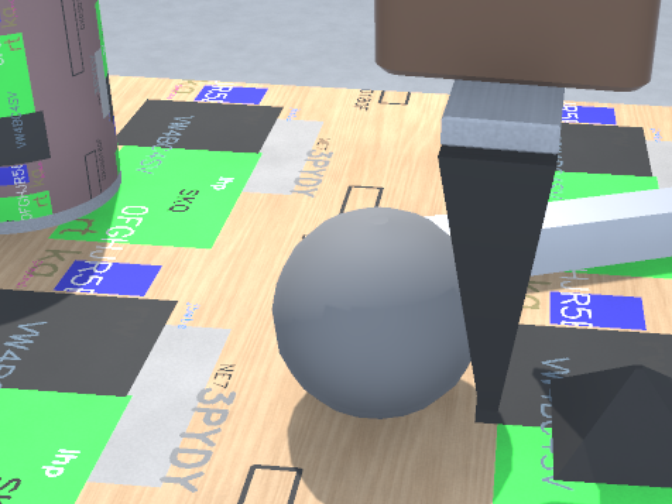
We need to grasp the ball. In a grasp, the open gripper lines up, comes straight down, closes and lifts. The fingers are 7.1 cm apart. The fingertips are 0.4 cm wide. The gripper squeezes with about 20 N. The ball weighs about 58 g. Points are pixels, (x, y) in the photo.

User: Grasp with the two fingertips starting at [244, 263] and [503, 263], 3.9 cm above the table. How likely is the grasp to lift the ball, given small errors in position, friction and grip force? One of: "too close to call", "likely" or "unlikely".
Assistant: too close to call
